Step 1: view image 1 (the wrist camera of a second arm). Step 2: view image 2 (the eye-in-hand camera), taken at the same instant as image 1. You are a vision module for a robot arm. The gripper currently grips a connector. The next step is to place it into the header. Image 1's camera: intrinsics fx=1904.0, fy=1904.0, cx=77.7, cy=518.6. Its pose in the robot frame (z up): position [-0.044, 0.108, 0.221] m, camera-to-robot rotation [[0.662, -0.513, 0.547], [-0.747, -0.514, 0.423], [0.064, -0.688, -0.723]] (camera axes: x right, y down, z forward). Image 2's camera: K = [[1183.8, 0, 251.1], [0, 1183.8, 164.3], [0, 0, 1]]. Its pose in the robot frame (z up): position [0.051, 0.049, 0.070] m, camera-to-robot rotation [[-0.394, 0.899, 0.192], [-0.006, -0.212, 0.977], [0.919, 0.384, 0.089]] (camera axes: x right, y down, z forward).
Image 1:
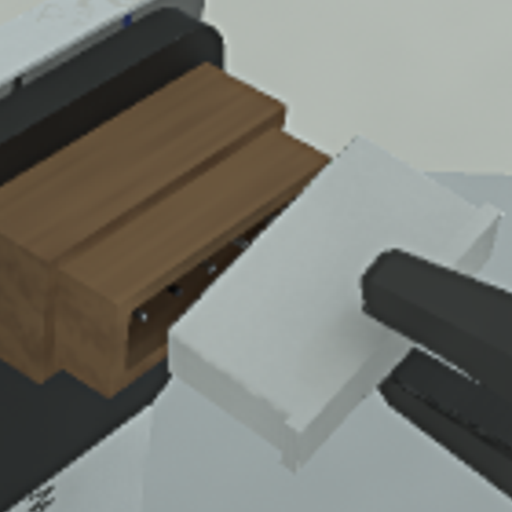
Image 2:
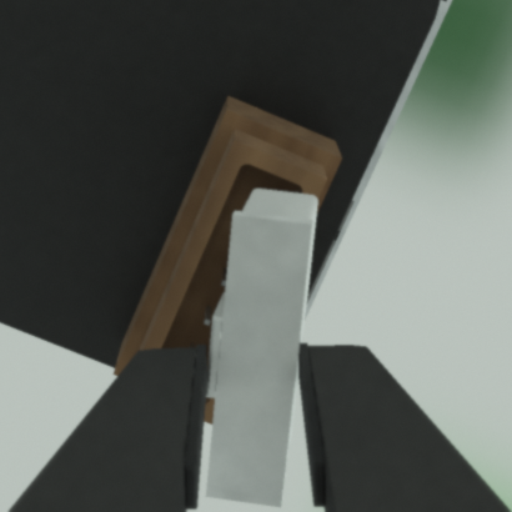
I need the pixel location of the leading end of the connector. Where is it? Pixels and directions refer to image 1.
(263, 250)
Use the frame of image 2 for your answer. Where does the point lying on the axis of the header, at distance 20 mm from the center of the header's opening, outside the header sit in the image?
(221, 340)
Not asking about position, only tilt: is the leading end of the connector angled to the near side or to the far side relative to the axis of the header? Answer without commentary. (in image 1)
Near side
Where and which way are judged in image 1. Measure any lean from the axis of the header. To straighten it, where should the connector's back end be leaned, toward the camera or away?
It should be leaned toward the camera.
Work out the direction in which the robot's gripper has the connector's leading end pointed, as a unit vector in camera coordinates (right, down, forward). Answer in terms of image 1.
[-0.75, -0.57, 0.32]
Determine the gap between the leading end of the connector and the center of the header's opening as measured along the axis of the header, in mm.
5
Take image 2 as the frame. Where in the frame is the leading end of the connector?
(272, 314)
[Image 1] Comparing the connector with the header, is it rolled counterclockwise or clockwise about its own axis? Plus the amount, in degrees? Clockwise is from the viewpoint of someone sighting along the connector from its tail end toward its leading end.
17.7° counterclockwise
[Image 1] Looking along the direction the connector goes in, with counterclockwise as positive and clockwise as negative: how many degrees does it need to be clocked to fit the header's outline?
-17.7°
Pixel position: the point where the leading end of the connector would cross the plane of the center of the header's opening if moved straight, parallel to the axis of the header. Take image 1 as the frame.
(227, 229)
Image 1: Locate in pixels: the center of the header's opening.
(223, 274)
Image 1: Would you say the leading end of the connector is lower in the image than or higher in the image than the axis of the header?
Higher
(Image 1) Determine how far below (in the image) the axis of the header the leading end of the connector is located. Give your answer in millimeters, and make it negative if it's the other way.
-4
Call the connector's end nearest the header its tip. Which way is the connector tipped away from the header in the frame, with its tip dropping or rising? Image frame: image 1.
rising
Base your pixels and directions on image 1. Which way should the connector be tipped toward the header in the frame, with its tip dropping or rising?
dropping
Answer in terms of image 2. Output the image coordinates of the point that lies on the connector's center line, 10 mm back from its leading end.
(264, 340)
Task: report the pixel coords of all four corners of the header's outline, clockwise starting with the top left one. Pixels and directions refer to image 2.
(242, 161), (305, 187), (207, 406), (146, 382)
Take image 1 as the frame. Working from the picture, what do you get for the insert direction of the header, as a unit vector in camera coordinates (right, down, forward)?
[-0.75, -0.51, 0.42]
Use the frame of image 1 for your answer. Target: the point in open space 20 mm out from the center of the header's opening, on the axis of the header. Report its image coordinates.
(368, 360)
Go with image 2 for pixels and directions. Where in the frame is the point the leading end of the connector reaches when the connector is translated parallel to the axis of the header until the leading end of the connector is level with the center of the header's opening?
(271, 301)
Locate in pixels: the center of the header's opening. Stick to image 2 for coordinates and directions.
(224, 286)
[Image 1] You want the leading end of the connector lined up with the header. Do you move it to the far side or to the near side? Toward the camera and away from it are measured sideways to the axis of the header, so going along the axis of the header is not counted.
Far side
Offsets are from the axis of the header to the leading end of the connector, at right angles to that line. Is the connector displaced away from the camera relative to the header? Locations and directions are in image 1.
No
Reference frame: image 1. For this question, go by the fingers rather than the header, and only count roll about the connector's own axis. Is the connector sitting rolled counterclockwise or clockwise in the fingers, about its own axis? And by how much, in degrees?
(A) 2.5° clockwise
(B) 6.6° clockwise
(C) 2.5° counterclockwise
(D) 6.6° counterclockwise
B
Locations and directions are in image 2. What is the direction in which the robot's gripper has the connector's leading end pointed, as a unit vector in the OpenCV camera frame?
[0.11, -0.19, 0.97]
